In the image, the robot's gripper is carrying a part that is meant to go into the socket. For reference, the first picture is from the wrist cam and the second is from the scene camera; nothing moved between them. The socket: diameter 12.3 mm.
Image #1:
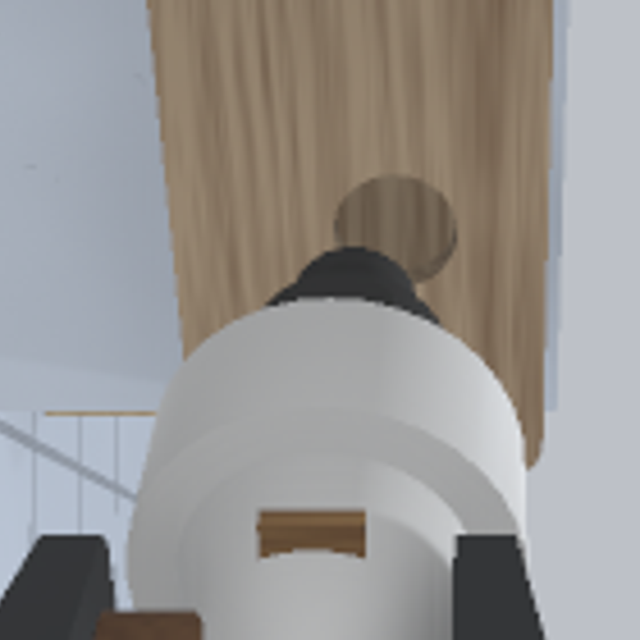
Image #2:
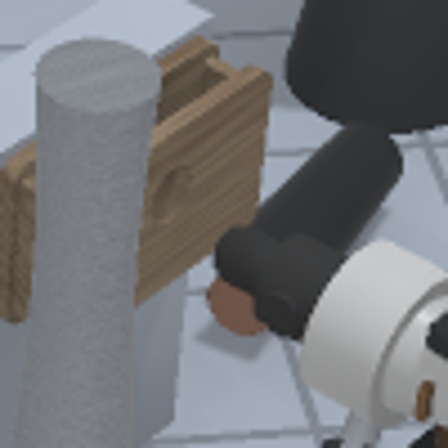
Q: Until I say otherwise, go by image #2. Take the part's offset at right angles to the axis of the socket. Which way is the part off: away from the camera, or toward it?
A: away

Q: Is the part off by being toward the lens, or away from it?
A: Away from the lens, 0.8 mm.

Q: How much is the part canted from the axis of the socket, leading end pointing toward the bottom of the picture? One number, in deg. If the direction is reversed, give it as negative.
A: 0

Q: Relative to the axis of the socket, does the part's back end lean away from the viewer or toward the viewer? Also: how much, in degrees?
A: 0°
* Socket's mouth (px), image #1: (395, 232)
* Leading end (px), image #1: (355, 290)
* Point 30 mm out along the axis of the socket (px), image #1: (384, 393)
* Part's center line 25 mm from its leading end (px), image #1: (340, 439)
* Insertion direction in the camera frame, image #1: [0.02, -0.62, 0.79]
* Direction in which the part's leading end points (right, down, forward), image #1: [0.02, -0.62, 0.79]
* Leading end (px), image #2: (227, 247)
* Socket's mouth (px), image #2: (171, 195)
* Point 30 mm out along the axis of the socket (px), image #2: (299, 264)
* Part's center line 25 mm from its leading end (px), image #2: (335, 306)
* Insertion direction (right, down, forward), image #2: [-0.75, -0.47, 0.46]
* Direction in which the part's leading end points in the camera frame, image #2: [-0.75, -0.47, 0.46]
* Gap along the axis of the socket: 15.0 mm
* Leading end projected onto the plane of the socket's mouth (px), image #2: (164, 213)
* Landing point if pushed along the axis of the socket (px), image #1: (363, 215)
